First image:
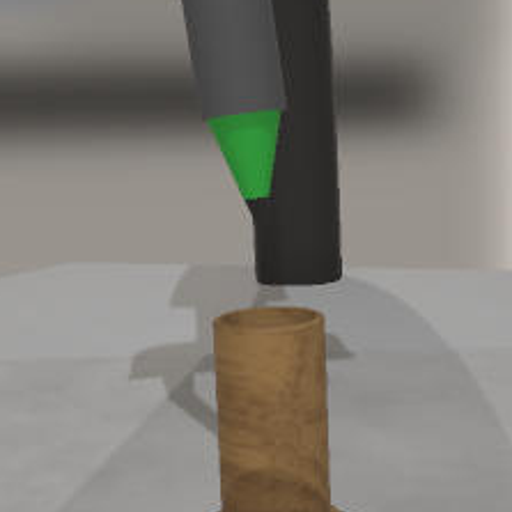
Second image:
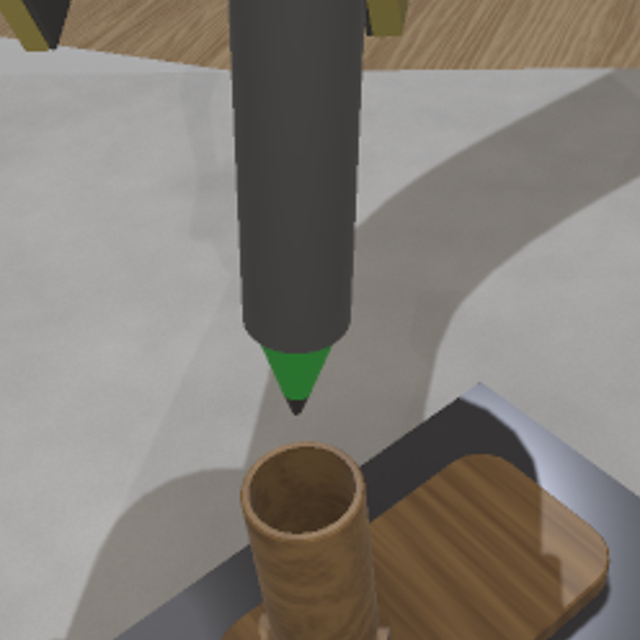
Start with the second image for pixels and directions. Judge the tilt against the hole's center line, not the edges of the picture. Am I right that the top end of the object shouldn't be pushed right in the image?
Yes

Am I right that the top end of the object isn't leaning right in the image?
No

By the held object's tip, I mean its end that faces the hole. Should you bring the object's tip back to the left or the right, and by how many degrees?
The right, 6°

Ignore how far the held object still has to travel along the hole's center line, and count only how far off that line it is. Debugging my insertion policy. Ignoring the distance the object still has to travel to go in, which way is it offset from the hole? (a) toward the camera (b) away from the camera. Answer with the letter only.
b

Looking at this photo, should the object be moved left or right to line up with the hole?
It should be moved left.

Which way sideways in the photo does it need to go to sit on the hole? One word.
left
